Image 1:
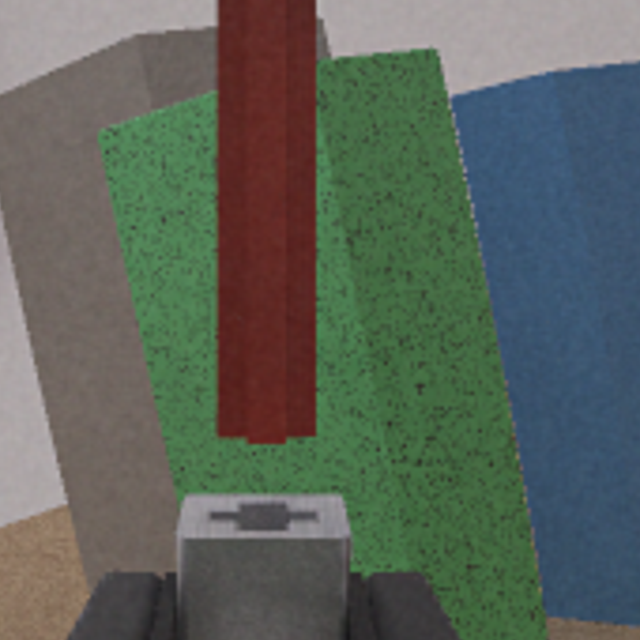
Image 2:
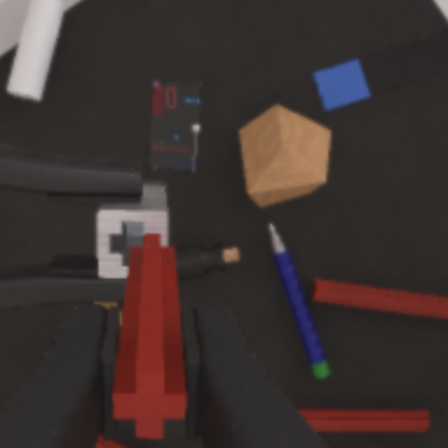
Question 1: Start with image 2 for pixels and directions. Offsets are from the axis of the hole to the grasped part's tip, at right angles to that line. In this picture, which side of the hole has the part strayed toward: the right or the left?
It has strayed toward the right.
